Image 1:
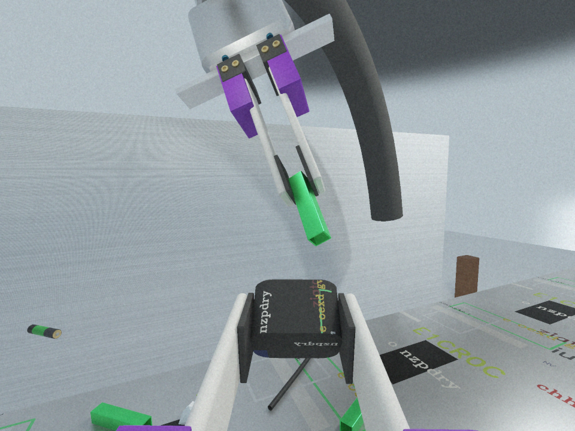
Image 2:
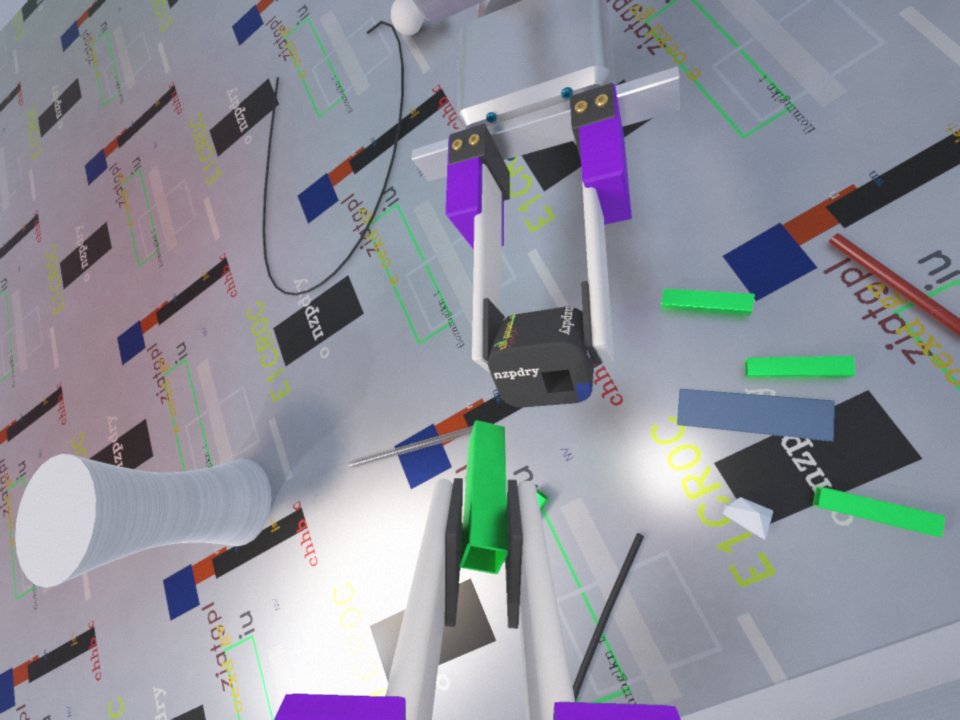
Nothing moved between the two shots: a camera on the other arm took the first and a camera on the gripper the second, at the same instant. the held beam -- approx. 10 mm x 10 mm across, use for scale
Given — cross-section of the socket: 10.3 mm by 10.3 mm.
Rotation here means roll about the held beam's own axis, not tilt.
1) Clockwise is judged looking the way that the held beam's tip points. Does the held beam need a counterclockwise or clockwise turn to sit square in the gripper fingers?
Counterclockwise
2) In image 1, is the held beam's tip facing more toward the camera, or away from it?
Toward
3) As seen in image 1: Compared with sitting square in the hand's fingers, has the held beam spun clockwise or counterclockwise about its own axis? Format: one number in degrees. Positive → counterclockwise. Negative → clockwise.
13
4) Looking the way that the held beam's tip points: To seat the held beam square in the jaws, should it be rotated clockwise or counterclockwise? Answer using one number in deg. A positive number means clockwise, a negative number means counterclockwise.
-13
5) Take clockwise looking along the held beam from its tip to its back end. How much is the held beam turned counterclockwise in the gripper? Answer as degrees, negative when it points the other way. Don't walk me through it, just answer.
13
